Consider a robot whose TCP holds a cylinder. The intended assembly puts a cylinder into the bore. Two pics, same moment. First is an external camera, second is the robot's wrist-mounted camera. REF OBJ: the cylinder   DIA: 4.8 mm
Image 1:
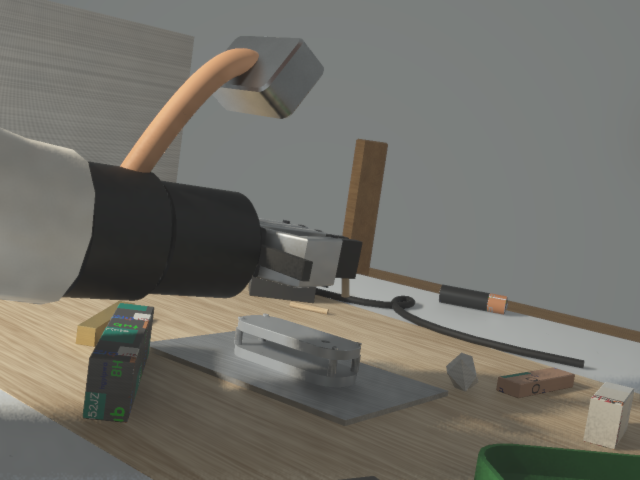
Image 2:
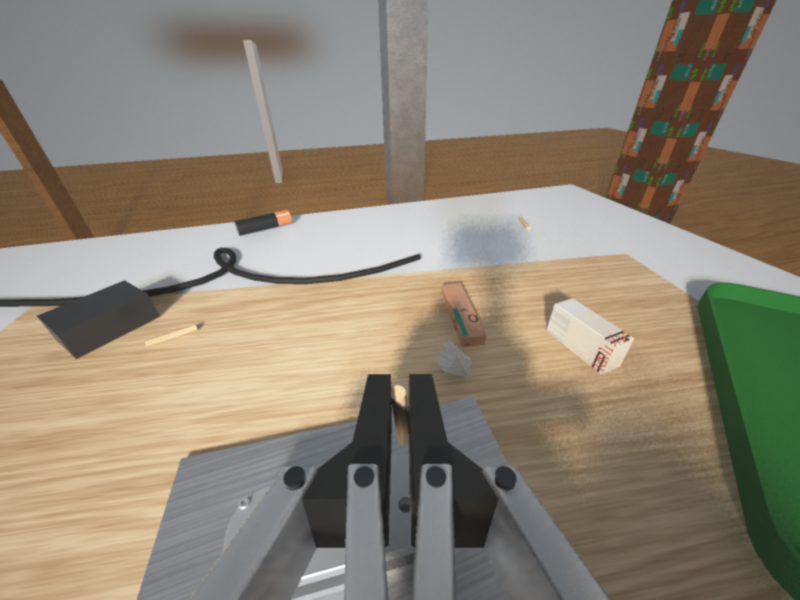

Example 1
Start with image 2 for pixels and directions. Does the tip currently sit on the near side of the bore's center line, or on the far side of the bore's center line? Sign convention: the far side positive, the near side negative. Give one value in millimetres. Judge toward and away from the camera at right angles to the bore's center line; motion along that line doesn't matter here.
11
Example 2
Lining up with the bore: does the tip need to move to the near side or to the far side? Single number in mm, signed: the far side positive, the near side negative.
-11
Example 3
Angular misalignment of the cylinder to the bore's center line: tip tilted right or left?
right
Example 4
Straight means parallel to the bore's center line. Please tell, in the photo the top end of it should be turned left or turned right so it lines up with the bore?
right
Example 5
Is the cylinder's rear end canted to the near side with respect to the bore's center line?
yes
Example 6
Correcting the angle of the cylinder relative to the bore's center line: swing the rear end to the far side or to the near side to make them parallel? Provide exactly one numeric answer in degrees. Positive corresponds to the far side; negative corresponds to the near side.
10.2
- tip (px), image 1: (345, 296)
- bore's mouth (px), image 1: (325, 341)
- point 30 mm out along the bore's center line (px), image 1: (332, 293)
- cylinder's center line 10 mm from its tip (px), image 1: (345, 280)
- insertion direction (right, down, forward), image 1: [-0.14, 0.98, 0.12]
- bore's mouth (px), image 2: (405, 504)
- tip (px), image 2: (404, 438)
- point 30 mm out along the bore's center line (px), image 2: (405, 463)
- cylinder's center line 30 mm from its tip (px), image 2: (398, 398)
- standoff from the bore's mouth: 28 mm
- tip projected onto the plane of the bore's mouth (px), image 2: (404, 476)
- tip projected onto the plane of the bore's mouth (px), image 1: (339, 341)
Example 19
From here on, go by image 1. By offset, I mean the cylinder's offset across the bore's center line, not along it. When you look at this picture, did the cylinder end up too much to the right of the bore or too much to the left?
right
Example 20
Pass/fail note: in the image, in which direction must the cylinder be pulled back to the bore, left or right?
Left
